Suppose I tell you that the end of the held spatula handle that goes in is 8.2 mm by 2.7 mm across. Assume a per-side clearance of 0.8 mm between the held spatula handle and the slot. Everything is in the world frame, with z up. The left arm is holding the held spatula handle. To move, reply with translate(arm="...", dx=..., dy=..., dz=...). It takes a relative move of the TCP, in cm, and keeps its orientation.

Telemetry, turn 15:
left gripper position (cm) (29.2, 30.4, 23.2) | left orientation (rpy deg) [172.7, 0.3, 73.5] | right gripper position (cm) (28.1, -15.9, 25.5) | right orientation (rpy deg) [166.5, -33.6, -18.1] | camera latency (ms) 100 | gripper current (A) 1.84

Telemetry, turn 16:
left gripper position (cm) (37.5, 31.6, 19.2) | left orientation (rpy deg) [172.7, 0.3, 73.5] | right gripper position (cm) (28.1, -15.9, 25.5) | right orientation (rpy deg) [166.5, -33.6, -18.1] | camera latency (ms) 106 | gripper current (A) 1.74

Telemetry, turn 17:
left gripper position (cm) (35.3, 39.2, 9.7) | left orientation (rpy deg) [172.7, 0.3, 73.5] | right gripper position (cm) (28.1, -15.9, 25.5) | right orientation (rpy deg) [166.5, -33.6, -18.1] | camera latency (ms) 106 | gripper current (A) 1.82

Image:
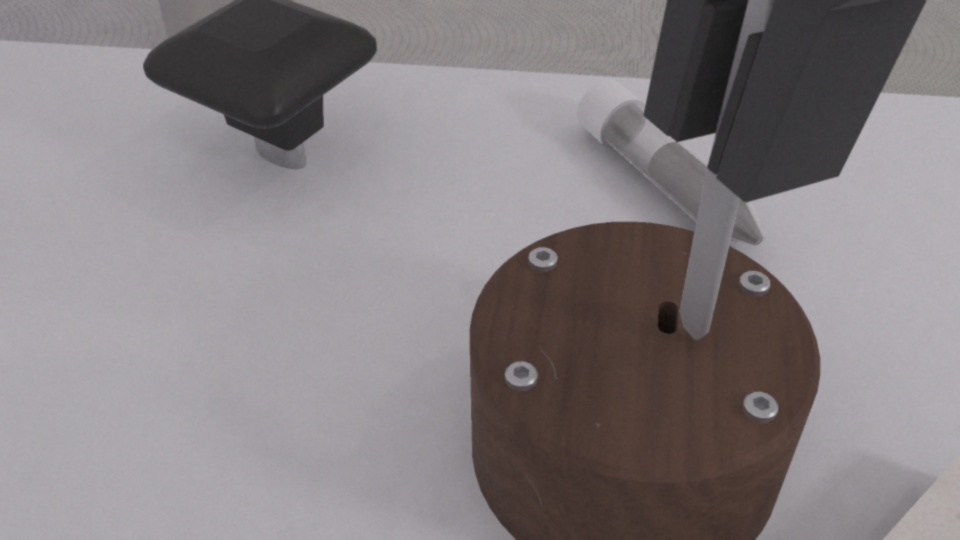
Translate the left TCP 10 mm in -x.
translate(arm="left", dx=-1.0, dy=0.0, dz=0.0)
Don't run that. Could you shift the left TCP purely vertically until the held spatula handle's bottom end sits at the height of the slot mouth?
translate(arm="left", dx=0.0, dy=0.0, dz=-0.2)
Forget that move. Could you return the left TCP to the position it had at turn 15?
translate(arm="left", dx=-6.1, dy=-8.8, dz=13.5)
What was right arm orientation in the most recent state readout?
[166.5, -33.6, -18.1]
